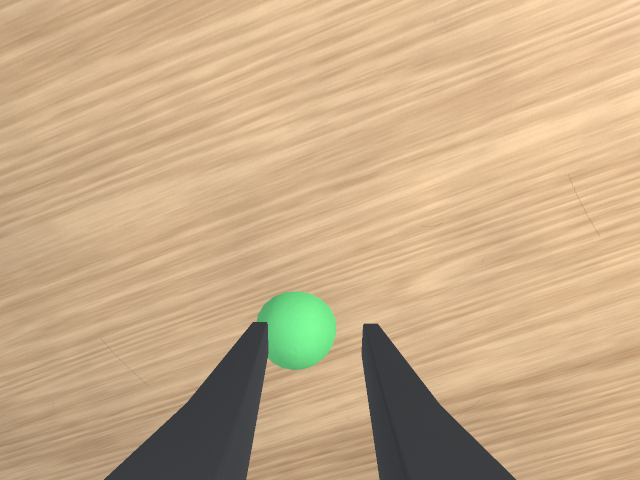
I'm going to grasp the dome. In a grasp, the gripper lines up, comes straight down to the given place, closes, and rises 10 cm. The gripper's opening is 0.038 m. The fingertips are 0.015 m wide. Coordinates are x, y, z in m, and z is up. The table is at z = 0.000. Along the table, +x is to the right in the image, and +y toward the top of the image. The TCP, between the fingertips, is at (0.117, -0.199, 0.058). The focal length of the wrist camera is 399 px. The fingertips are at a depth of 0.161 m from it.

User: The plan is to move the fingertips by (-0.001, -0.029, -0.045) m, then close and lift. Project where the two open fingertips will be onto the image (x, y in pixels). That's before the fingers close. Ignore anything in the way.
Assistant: (279, 339) and (350, 340)

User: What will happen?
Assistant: A finger hits the dome on the way in.

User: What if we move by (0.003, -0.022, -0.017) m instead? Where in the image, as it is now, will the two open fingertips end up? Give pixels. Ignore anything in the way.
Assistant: (280, 359) and (362, 360)
